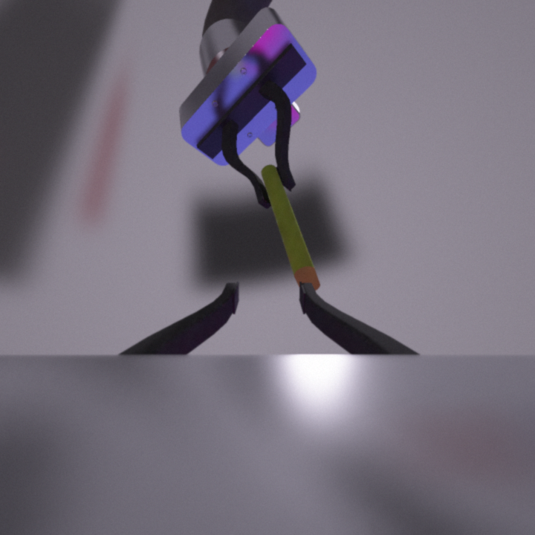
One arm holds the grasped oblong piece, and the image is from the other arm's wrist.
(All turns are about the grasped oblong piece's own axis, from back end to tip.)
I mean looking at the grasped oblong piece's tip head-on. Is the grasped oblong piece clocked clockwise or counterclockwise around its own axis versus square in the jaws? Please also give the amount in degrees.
clockwise, 23.8 deg
